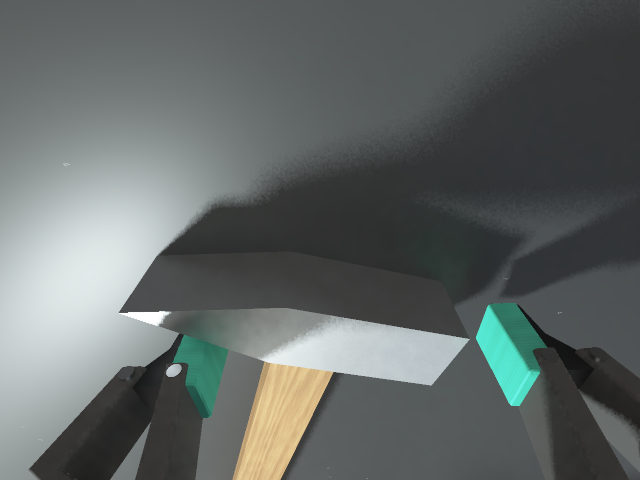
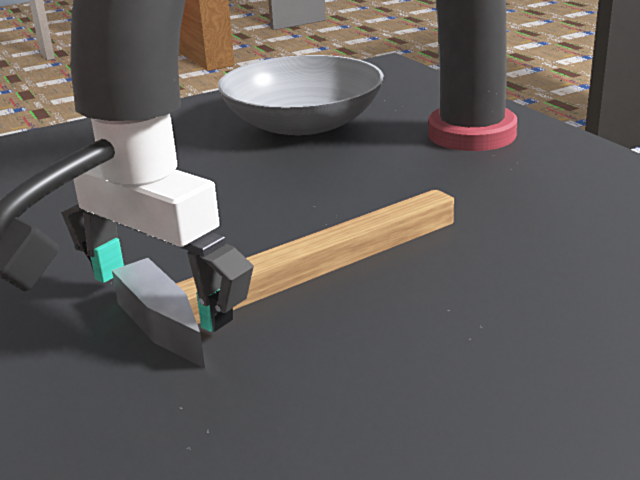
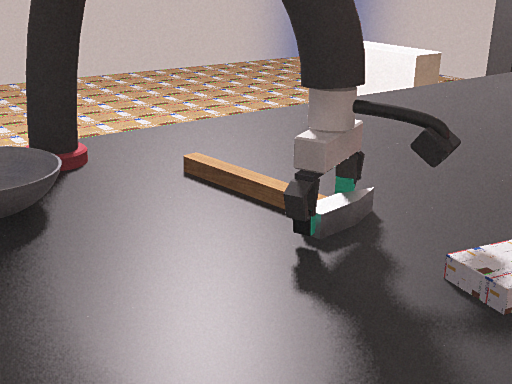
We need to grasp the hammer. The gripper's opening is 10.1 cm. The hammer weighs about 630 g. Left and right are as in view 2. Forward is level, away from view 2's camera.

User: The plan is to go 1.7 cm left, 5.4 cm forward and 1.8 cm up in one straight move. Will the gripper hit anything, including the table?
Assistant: Yes
